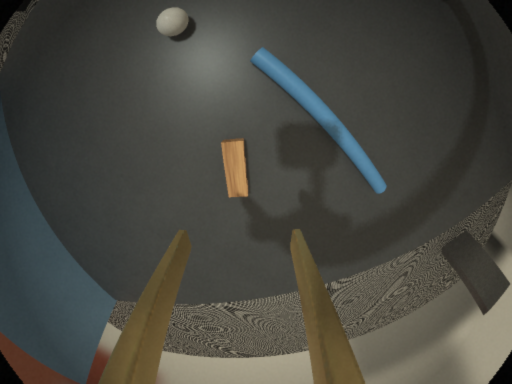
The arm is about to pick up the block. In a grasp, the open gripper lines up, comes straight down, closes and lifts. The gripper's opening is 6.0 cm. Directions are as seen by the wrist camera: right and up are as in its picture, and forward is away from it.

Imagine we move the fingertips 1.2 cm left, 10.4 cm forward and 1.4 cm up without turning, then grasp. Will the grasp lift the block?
No

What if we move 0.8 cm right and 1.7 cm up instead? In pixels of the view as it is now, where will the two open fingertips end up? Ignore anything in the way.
(200, 209) and (305, 208)

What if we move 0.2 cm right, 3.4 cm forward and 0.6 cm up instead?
(206, 221) and (285, 220)
